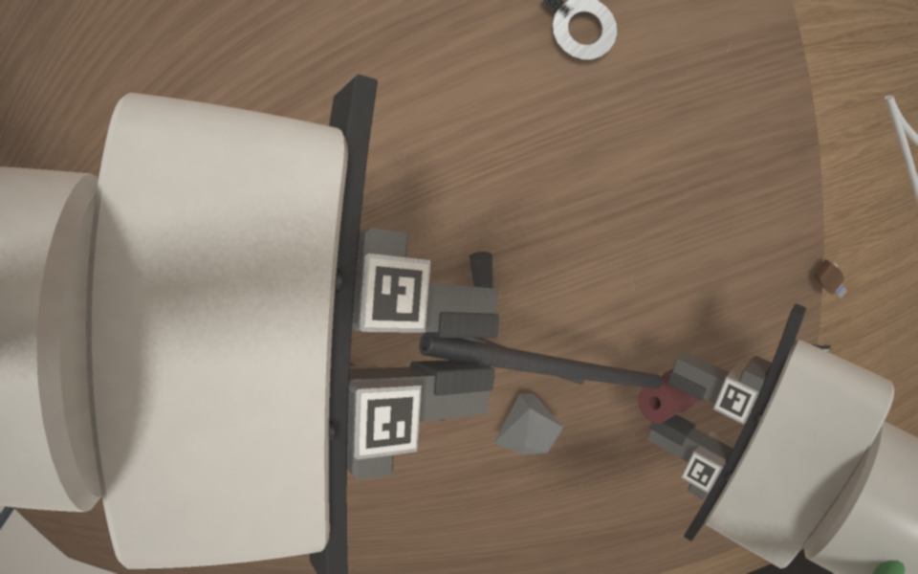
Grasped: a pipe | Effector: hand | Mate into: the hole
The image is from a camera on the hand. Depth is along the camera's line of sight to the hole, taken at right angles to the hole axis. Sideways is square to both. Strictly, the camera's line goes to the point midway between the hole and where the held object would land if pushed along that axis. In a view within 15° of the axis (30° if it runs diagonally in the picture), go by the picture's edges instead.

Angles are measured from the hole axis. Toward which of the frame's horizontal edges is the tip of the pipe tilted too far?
Toward the bottom edge
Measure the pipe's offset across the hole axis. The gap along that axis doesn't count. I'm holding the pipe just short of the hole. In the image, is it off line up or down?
up
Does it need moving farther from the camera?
Yes.
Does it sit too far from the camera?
No.
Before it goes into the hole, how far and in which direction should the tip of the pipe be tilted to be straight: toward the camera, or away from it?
10° toward the camera
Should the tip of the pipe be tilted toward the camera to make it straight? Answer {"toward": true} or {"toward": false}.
{"toward": true}
